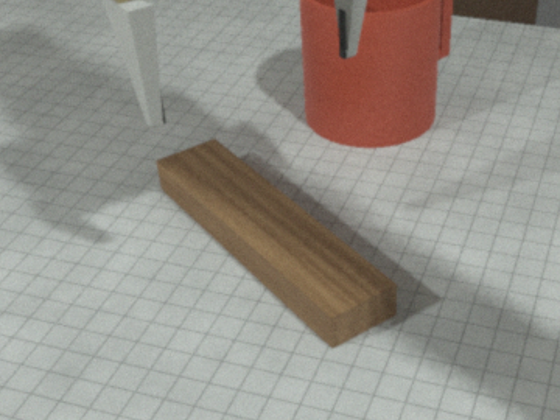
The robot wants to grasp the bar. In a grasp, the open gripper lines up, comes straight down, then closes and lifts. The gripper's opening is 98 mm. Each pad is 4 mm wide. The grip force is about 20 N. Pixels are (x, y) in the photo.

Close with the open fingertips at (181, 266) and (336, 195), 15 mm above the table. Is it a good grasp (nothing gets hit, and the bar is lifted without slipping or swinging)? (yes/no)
yes
